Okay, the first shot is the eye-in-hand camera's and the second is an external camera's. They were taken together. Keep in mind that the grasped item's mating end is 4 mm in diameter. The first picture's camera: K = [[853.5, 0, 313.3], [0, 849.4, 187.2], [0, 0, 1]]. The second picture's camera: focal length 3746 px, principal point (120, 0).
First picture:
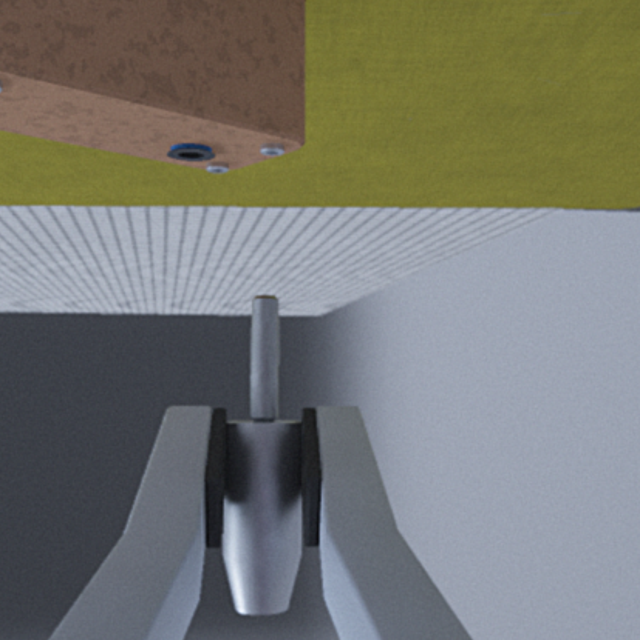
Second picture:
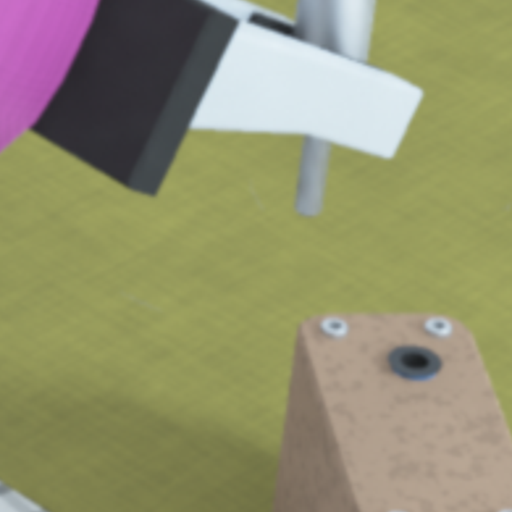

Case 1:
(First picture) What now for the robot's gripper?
Shift the grasped item 12 mm left and 15 mm farther from the camera. Then guide it straight in.
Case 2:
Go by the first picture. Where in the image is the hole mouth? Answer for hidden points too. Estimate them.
(191, 155)
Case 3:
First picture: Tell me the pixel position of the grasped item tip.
(265, 295)
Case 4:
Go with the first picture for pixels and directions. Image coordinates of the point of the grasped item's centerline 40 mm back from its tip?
(262, 587)
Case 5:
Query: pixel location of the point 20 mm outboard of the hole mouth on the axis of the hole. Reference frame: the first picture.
(187, 272)
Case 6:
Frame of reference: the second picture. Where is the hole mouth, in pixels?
(414, 361)
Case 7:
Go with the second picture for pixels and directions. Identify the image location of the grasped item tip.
(307, 211)
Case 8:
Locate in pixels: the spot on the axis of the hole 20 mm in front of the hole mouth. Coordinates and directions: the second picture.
(432, 247)
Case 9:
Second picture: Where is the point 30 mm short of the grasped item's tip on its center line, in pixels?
(332, 31)
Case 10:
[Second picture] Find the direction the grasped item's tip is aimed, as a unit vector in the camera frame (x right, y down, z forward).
[-0.09, 0.87, 0.48]
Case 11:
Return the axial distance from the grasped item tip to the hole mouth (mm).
25 mm
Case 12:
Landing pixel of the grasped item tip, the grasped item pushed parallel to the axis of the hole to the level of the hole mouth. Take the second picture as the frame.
(287, 355)
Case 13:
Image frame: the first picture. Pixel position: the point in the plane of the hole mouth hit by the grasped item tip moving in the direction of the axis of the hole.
(267, 132)
